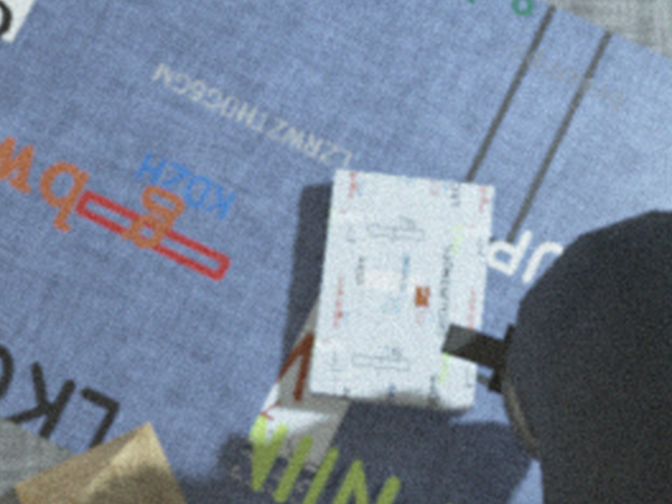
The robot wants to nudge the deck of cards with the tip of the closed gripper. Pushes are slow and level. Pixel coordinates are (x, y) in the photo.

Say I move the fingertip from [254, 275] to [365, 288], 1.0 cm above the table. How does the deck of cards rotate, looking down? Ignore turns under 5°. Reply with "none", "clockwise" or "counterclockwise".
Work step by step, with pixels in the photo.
In the photo, it goes mostly right.
The center of mass is at [402, 291].
The push's line passes through the center of mass.
Pushing right, through the center of mass, slides it with almost no turn.
Answer: none
